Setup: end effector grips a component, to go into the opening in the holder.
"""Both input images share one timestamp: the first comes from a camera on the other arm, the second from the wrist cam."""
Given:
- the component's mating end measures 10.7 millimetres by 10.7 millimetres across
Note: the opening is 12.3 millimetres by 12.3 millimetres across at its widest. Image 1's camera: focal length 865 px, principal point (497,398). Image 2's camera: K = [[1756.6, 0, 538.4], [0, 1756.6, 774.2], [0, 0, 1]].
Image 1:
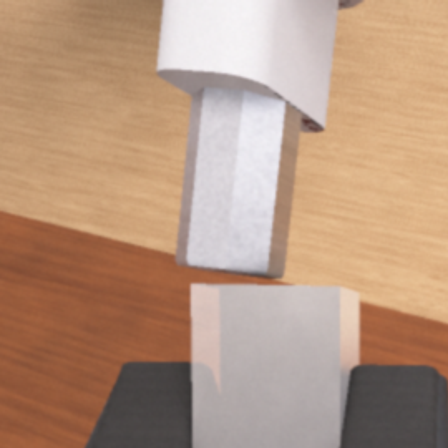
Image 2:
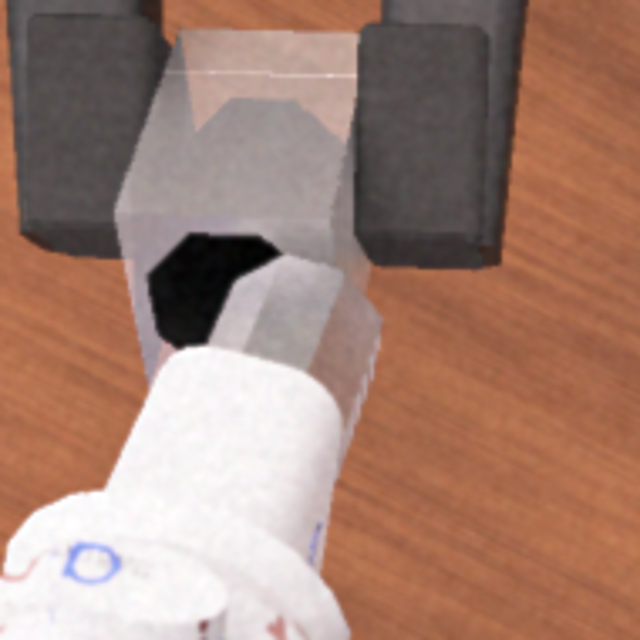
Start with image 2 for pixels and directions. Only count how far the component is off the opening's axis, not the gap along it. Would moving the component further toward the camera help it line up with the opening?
No
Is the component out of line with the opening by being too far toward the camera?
Yes
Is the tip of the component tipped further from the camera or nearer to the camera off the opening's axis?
nearer
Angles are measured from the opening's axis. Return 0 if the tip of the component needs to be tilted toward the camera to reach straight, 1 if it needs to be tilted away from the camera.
1
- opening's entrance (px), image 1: (282,288)
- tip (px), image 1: (230,272)
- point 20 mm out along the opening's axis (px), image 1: (281,103)
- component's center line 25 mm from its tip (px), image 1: (254,40)
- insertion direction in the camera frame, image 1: [-0.01, 1.00, 0.08]
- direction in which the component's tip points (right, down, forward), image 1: [-0.12, 0.99, 0.06]
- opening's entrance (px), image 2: (235,308)
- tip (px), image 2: (308,320)
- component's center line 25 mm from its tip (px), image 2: (214,560)
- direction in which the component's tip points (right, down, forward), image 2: [0.15, -0.76, 0.63]
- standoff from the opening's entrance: 1.7 mm
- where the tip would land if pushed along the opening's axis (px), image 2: (311,306)
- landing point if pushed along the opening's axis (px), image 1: (230,287)
